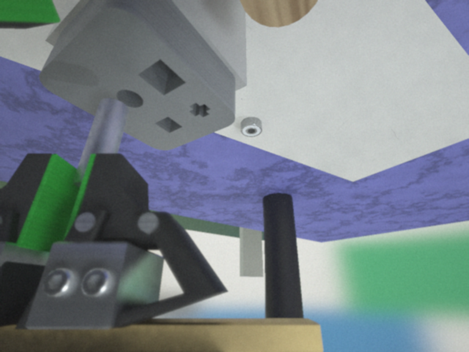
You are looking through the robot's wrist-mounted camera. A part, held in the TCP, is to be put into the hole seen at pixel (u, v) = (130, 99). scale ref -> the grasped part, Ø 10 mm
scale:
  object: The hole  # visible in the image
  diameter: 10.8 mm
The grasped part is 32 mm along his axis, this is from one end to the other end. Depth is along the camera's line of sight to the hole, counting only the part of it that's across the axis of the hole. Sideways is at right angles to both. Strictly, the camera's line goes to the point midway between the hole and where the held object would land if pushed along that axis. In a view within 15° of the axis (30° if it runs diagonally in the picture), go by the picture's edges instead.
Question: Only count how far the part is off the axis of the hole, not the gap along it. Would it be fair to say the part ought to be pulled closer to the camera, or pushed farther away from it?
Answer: pushed
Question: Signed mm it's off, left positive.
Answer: 4 mm
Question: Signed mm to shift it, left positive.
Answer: -4 mm
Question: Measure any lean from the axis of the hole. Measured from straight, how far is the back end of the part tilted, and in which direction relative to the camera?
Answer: 4°, away from the camera
